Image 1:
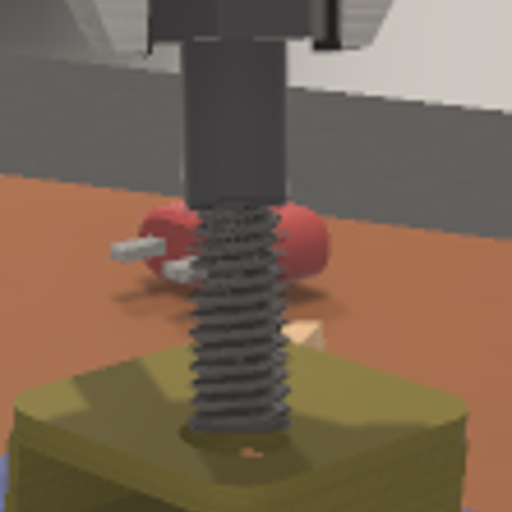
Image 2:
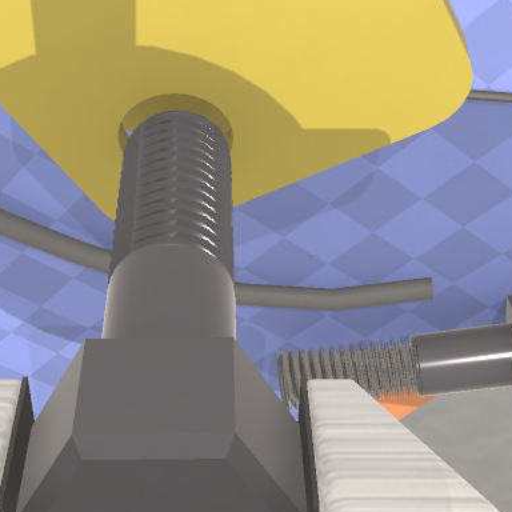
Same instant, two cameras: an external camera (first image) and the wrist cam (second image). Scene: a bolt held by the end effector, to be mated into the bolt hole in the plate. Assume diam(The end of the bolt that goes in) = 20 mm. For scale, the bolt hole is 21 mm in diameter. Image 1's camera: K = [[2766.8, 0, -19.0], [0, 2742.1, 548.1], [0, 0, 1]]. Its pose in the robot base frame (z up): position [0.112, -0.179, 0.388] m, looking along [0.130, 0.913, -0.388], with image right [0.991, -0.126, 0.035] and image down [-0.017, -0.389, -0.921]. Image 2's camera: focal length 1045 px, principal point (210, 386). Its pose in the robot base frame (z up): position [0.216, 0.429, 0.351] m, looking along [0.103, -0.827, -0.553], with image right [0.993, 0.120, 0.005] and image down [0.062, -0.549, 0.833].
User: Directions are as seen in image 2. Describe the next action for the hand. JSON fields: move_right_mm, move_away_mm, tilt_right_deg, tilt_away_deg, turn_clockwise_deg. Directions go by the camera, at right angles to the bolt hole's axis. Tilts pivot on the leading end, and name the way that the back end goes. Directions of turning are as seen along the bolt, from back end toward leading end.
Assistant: {"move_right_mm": -0.4, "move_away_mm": -2.2, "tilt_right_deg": 1, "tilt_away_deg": 15, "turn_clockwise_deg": 0}

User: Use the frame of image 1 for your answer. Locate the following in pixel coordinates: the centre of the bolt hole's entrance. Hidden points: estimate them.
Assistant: (234, 435)

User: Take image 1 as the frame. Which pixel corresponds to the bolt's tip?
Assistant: (240, 427)

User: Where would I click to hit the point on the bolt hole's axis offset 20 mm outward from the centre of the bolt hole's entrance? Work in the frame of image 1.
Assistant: (241, 335)

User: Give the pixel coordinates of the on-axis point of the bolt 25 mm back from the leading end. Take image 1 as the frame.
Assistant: (238, 294)

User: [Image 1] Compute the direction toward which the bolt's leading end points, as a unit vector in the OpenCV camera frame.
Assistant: [0.03, 0.99, 0.15]

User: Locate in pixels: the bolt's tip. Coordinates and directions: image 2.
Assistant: (177, 157)

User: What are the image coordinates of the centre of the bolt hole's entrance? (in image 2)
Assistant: (175, 138)

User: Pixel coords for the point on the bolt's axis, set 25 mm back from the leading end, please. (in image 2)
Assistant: (174, 233)

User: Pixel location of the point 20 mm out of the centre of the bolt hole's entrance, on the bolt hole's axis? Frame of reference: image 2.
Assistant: (174, 220)

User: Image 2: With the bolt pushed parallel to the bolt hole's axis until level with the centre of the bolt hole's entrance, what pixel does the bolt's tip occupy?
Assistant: (178, 147)

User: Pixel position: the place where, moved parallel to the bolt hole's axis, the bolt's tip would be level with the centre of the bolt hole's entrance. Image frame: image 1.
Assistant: (240, 439)

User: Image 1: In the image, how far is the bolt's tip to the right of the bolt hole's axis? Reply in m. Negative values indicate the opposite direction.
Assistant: 0.0011
